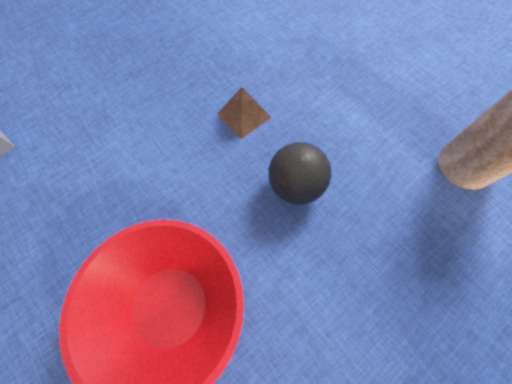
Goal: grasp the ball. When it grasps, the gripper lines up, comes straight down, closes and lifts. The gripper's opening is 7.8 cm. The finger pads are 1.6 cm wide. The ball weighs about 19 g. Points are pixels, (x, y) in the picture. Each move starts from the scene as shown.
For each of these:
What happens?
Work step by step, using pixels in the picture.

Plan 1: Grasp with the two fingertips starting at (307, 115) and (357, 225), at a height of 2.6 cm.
Way in: clear.
The fingers overlap it by 1.0 cm from their tips.
They meet a corner or a slope.
That's too steep for friction to hold.
Answer: It slips out of the fingers as they lift.

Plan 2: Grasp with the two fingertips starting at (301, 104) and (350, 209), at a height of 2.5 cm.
Way in: clear.
The fingers overlap it by 1.1 cm from their tips.
They meet a corner or a slope.
That's too steep for friction to hold.
Answer: It slips out as the fingers close.
